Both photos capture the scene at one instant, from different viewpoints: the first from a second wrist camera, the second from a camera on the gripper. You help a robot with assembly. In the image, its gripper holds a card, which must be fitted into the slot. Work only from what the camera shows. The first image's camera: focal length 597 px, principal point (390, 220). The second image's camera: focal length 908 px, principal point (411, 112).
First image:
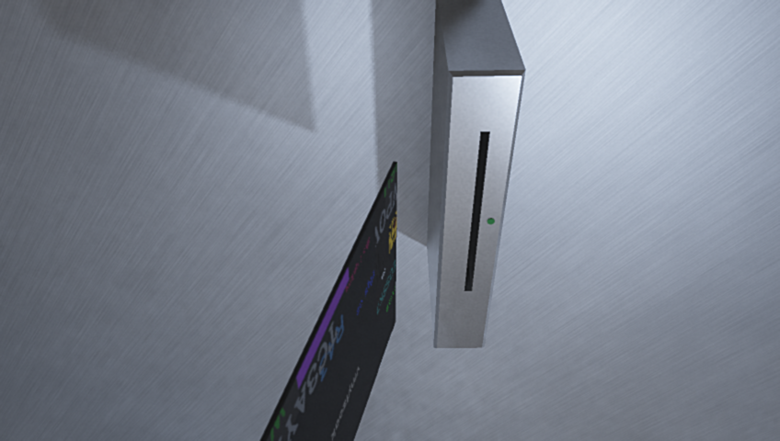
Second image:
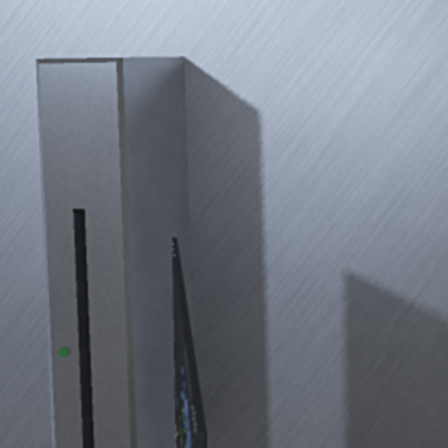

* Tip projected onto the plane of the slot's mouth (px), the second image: (194, 361)
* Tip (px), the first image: (394, 251)
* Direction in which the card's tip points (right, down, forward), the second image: [-0.28, -0.06, 0.96]

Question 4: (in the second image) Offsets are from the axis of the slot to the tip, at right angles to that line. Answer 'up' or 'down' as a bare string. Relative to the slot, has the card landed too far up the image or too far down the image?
down

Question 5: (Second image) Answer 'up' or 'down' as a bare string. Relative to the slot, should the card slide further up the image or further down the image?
up
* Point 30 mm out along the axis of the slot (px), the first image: (490, 311)
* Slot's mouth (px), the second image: (84, 351)
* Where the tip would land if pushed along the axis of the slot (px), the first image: (394, 215)

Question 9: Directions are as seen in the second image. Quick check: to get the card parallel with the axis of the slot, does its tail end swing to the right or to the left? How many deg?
16 deg left

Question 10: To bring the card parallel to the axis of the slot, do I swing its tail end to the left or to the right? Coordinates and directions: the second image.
Left

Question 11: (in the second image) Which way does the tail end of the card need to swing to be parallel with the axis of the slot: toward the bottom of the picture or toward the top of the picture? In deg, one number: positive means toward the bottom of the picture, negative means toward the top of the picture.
0

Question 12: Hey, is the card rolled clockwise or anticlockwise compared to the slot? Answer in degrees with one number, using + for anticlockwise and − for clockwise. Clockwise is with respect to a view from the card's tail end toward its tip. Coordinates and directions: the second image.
-1
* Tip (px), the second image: (177, 386)
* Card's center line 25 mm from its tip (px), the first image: (362, 331)
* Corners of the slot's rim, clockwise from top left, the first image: (480, 132), (490, 131), (472, 290), (464, 291)
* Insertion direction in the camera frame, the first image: [0.00, -0.67, 0.74]
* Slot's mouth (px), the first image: (475, 220)
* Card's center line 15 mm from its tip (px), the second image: (179, 419)

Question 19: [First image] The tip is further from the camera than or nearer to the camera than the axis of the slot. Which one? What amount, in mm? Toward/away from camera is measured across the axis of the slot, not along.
4.4 mm nearer

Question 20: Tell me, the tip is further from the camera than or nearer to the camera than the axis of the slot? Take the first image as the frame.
Nearer
